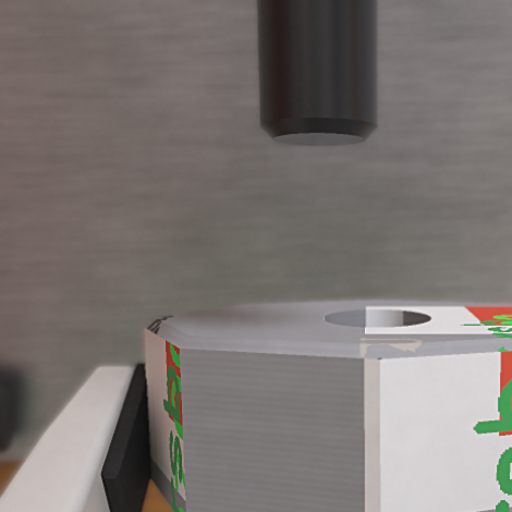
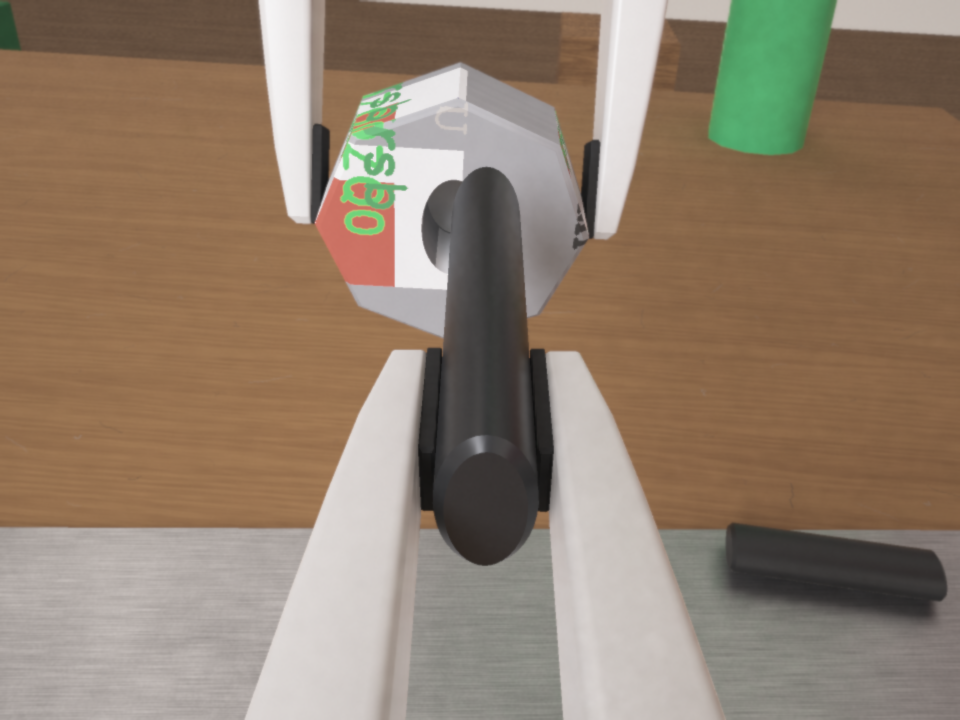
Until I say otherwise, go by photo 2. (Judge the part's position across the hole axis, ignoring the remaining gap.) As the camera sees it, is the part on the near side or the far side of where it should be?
the near side

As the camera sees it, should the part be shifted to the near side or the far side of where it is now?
the far side

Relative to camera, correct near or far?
Far

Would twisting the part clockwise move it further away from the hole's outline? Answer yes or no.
No

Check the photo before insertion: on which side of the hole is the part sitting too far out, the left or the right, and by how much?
The right, 5.8 mm

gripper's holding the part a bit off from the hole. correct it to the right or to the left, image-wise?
to the left

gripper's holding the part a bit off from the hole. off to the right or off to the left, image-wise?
to the right
